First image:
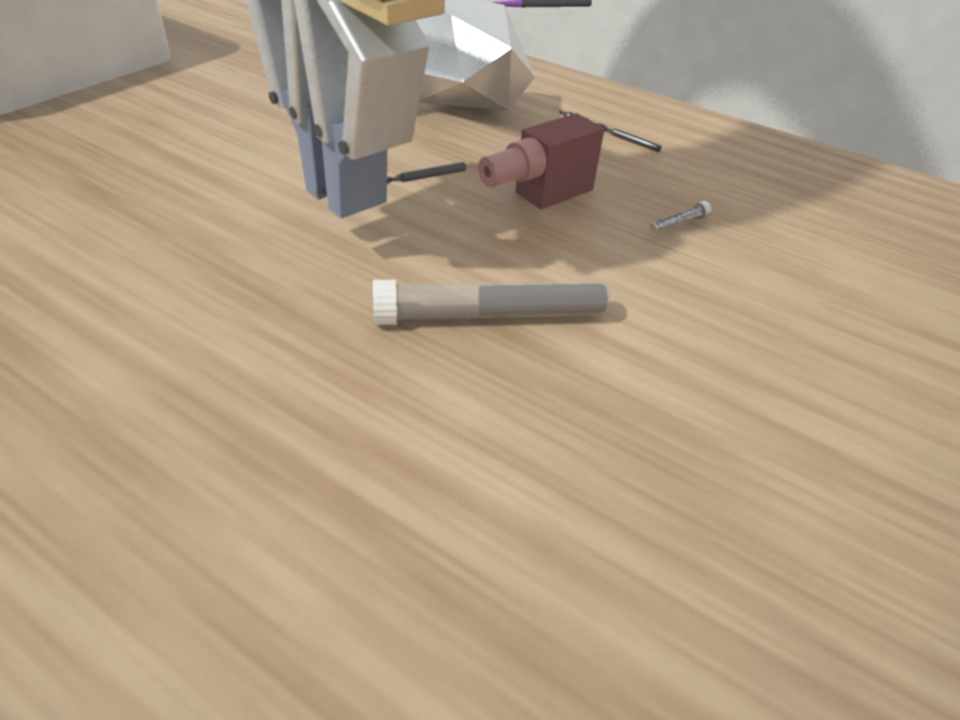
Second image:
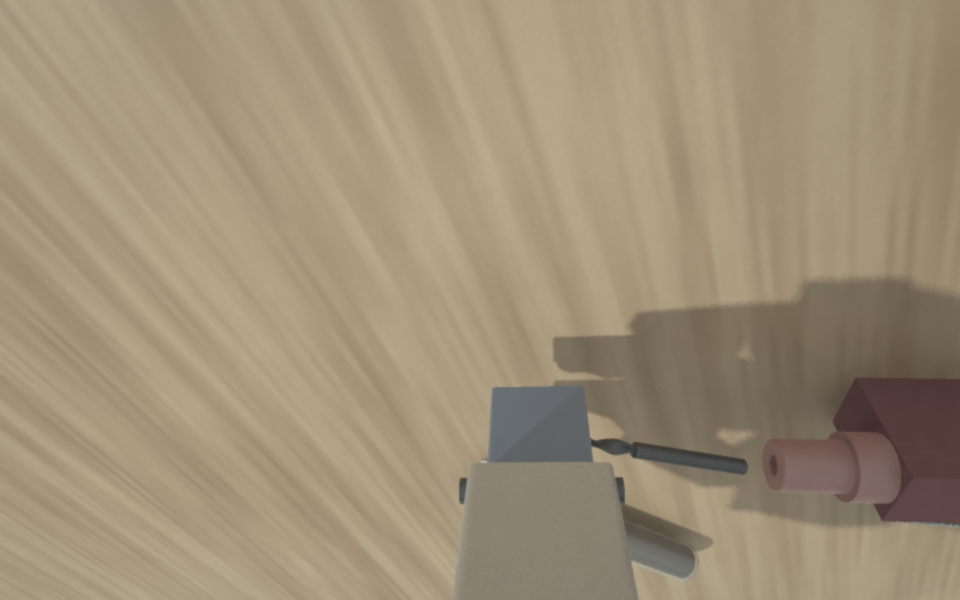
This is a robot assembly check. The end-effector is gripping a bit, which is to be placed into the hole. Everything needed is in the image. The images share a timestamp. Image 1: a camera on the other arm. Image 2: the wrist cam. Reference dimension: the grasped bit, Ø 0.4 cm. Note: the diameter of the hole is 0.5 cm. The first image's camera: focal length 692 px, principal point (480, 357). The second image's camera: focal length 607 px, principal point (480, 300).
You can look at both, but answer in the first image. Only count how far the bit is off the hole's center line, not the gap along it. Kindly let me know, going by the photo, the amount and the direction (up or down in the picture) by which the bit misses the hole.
Up, 5.1 mm

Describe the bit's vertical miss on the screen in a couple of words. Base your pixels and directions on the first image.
Too far up

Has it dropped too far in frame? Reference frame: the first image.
No

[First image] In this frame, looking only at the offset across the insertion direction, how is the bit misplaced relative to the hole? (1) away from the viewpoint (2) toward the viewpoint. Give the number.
1

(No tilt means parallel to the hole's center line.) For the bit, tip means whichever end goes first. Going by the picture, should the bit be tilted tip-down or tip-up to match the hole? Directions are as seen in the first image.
tip-up

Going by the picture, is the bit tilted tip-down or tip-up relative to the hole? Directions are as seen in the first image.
tip-down

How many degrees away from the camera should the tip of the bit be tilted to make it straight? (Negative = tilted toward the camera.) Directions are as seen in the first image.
10°
